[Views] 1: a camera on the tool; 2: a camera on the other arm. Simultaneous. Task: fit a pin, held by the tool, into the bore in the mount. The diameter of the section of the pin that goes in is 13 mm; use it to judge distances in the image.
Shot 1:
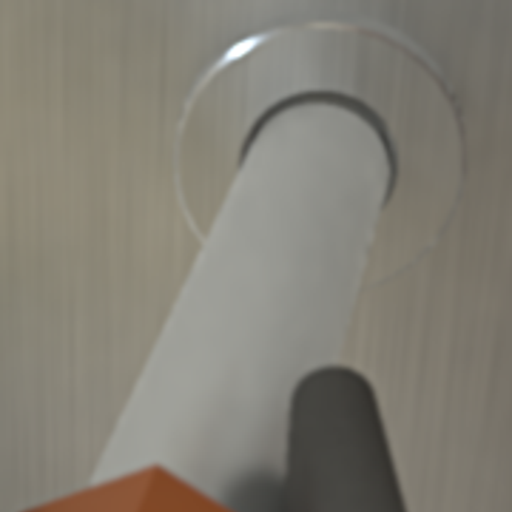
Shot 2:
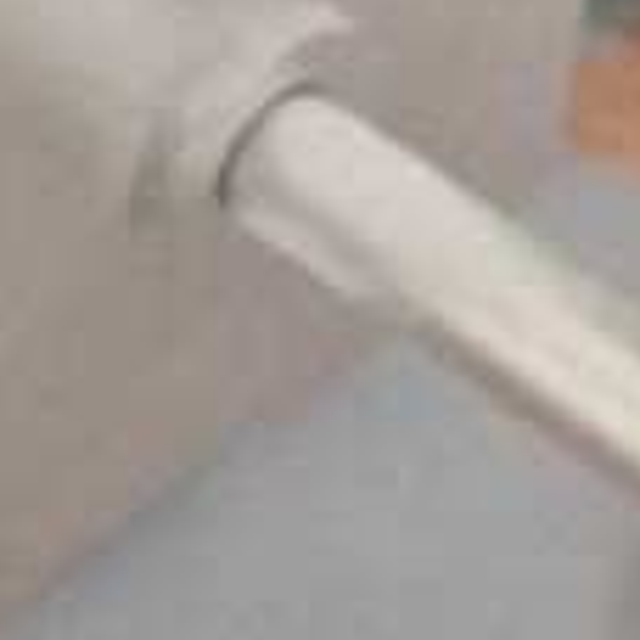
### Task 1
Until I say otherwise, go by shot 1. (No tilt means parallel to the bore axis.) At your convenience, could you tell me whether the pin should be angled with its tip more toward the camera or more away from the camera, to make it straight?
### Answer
Away

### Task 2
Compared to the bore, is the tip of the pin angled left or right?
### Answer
Right.

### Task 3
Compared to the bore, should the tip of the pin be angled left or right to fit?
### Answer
Left.

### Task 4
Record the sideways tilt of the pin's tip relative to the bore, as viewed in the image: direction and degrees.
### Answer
Right, 8°
